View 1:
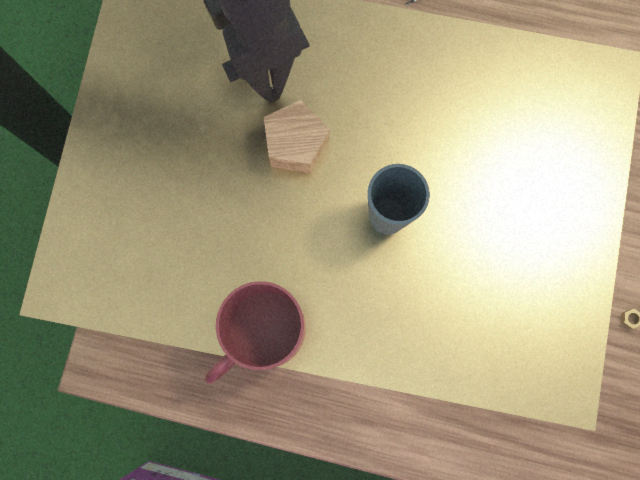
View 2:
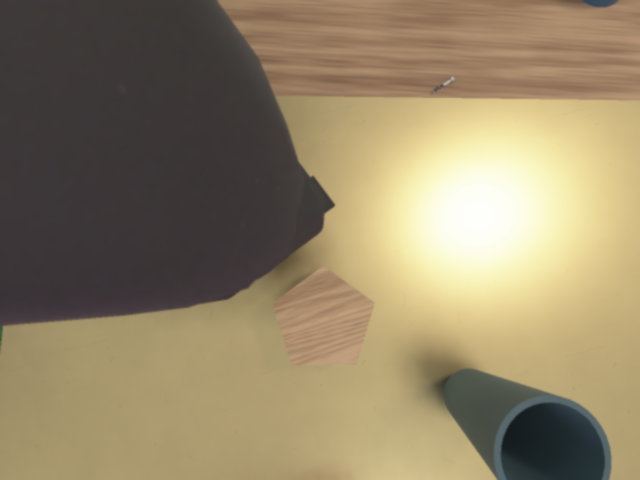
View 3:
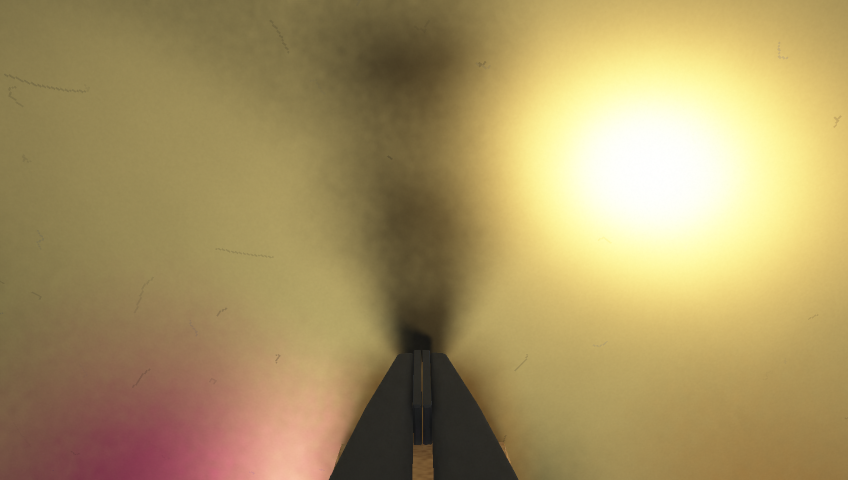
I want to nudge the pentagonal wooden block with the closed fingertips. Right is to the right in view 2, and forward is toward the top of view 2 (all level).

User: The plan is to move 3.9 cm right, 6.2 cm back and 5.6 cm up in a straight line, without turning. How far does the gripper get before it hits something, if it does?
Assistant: About 3.0 cm
